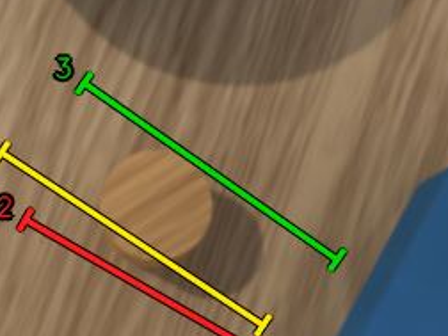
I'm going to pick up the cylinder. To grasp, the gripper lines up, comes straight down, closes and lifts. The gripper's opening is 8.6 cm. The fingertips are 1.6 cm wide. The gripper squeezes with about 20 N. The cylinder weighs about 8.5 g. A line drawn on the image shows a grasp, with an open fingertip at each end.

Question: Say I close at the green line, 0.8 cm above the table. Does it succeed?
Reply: No.
